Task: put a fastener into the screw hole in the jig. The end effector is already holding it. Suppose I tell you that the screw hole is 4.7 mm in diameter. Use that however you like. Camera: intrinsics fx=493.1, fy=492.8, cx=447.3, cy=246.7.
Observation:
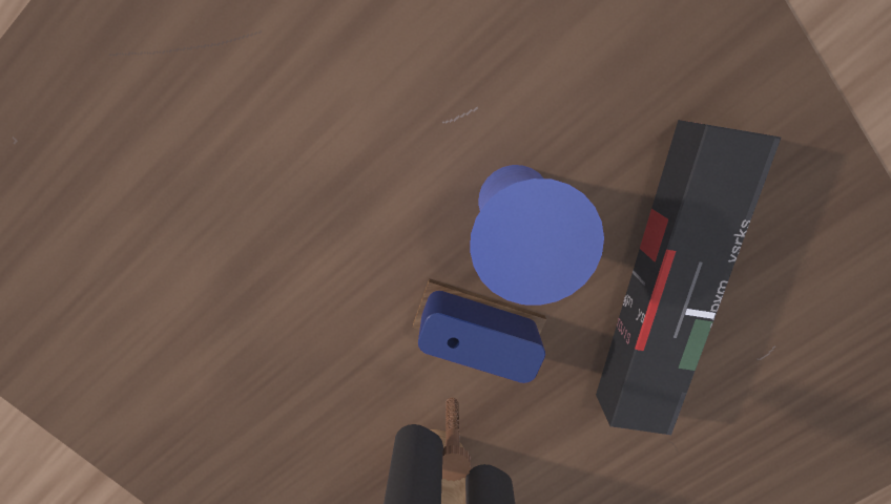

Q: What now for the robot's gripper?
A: It's lined up and straight, so guide it straight in.
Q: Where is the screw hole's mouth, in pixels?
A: (453, 342)
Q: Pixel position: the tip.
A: (452, 402)
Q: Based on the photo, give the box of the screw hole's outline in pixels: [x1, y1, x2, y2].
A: [447, 337, 459, 348]
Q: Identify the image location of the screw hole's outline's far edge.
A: (453, 348)
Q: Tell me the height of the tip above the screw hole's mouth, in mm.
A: 36.0 mm
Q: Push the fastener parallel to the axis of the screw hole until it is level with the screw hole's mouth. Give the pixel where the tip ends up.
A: (452, 344)
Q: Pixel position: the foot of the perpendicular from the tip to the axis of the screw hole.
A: (453, 401)
